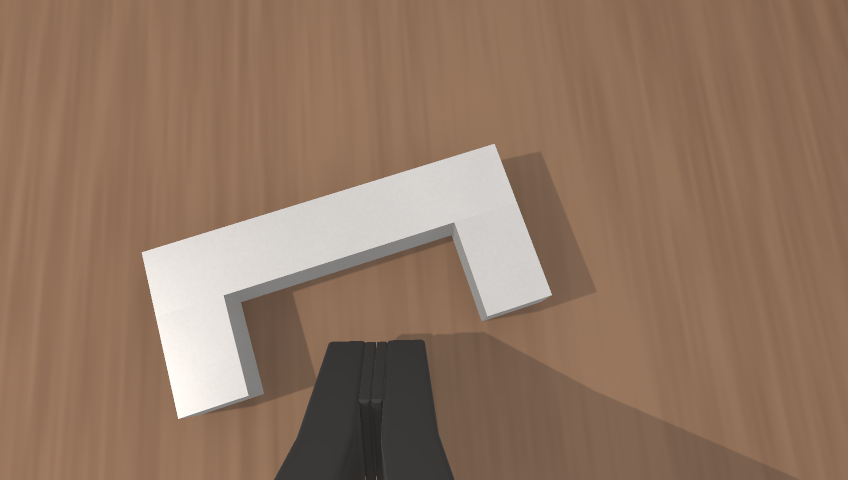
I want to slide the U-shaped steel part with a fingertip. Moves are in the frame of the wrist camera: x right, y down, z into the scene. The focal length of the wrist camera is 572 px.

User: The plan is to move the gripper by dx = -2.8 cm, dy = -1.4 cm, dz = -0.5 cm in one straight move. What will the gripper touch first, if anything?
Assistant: The U-shaped steel part
